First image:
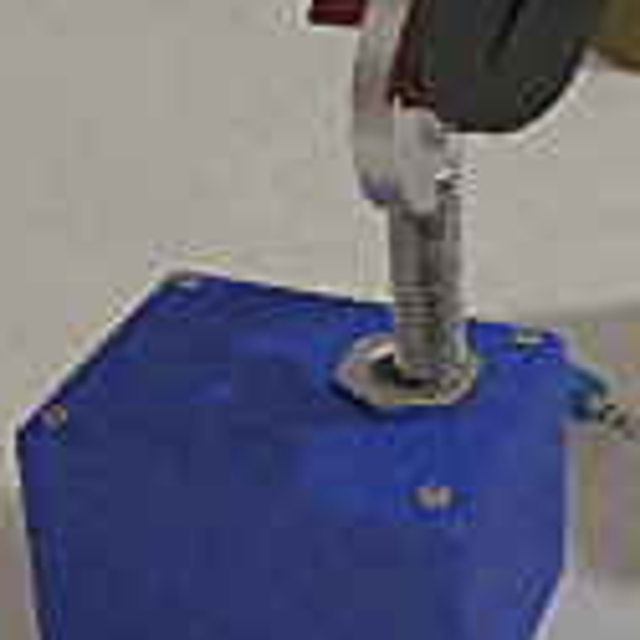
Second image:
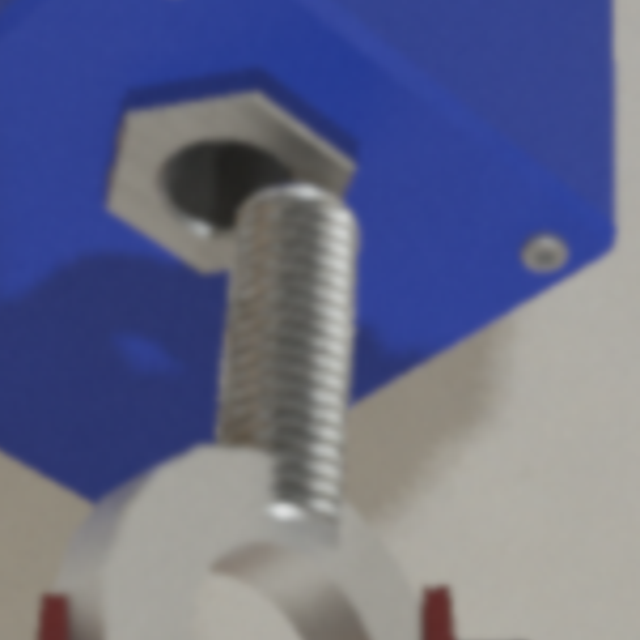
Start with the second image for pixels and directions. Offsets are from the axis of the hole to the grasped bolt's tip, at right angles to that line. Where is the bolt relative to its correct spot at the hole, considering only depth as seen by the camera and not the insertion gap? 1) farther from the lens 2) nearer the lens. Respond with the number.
2
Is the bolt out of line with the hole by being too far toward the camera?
Yes
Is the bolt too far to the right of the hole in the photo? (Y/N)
Y
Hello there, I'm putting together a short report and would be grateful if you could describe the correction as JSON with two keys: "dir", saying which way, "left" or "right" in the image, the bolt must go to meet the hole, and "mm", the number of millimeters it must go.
{"dir": "left", "mm": 5.9}
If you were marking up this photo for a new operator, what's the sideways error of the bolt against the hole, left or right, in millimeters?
Right, 5.9 mm
